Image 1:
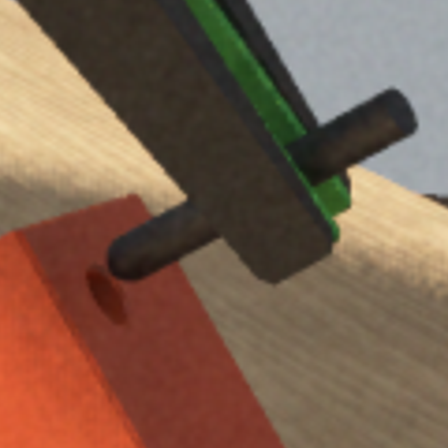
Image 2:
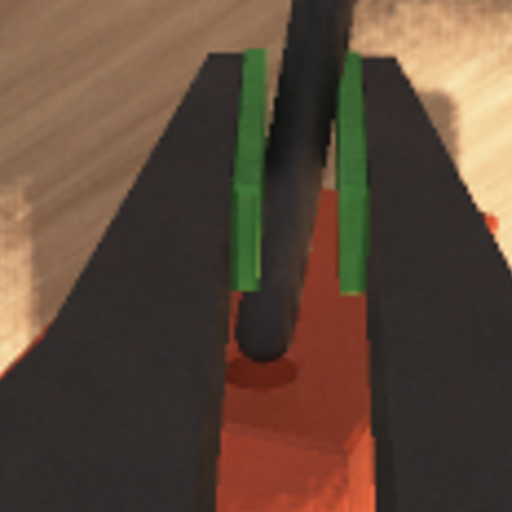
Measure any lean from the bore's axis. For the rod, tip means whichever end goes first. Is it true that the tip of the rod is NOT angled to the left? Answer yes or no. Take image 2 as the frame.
no

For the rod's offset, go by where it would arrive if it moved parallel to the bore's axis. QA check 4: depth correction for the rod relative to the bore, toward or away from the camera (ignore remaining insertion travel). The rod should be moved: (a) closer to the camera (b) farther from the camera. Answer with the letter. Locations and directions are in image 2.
b

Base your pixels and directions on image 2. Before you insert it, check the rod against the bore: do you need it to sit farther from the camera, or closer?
Farther

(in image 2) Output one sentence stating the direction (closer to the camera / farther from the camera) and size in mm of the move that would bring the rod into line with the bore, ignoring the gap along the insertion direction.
Move it 2.0 mm farther from the camera.
